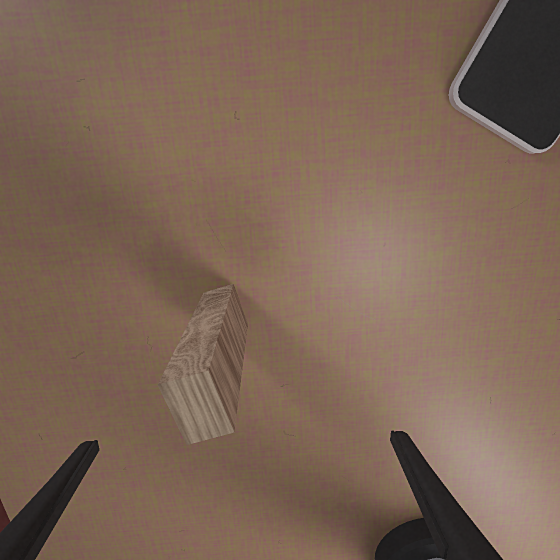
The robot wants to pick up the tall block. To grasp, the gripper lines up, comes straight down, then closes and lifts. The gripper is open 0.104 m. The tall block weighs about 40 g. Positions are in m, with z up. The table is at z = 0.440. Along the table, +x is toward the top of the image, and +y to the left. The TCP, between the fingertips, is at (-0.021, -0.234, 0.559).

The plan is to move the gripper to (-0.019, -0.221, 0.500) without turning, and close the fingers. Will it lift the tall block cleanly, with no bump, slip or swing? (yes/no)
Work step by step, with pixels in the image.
Open fingertips: (123, 353) and (327, 348)
Their height above the table: 0.060 m
Way in: clear.
The fingers overlap it by 0.042 m from their tips.
Width at the pads: 0.025 m
Once gripped, the pads press on it about 5° from head-on.
Weight: about 40 g
Center of mass: (215, 346), 0.002 m horizontally from the middle of where it's gripped
The pads can hold that.
Answer: yes
